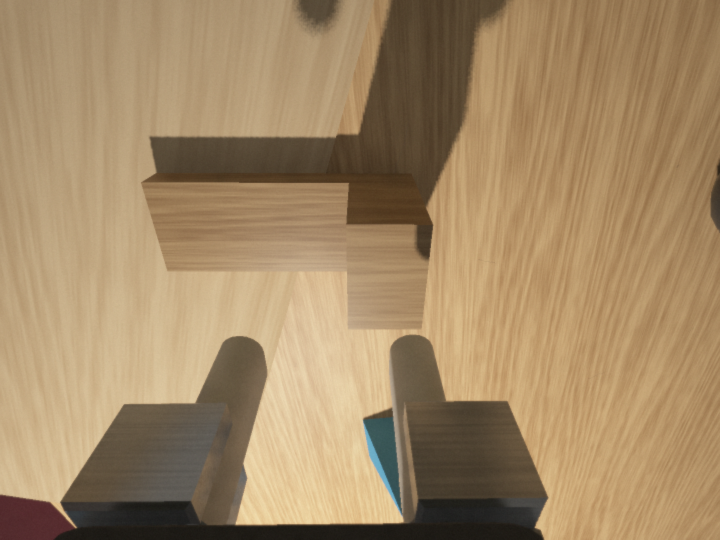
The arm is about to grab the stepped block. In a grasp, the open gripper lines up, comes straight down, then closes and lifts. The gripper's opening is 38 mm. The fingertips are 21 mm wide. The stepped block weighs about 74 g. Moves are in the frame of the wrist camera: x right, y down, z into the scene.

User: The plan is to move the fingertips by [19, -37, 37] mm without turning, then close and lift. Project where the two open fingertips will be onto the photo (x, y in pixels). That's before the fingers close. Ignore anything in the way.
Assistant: [334, 246] and [427, 245]

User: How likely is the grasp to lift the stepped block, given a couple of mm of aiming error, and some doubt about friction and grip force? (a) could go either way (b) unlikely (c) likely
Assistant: c
